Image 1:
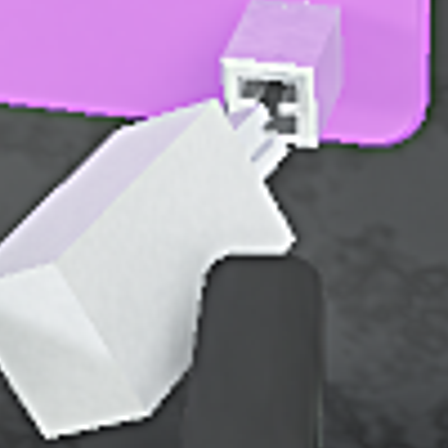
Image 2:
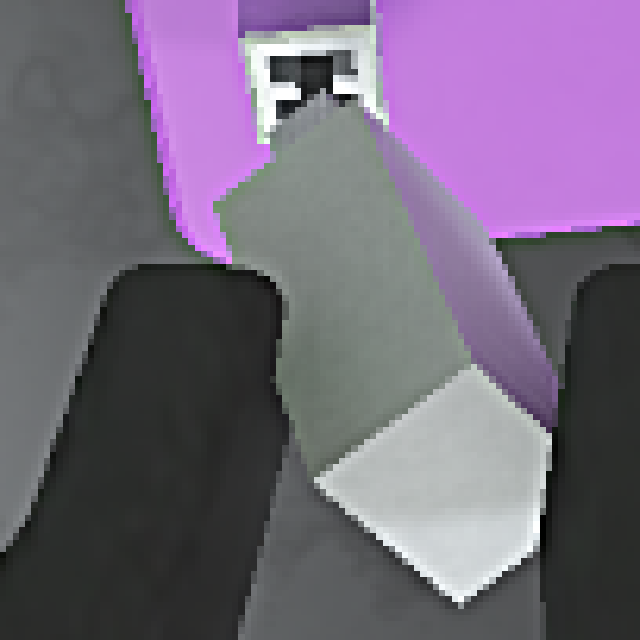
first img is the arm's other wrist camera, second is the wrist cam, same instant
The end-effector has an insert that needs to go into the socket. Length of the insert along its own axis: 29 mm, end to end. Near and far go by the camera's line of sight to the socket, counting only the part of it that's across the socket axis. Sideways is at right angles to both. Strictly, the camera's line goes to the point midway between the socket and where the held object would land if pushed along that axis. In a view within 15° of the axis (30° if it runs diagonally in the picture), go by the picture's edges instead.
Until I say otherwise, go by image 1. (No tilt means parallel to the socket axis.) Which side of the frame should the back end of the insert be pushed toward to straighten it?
Right
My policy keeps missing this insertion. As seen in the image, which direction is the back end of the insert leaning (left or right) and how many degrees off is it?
Left, 11 degrees
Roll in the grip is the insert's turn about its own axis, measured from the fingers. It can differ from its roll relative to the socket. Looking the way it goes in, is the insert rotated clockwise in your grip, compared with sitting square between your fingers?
No
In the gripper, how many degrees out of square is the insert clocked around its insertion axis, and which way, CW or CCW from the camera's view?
29° CCW
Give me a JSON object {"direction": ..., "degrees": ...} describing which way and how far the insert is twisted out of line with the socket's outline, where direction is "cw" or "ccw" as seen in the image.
{"direction": "ccw", "degrees": 30}
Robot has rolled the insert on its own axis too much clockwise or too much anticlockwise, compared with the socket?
anticlockwise
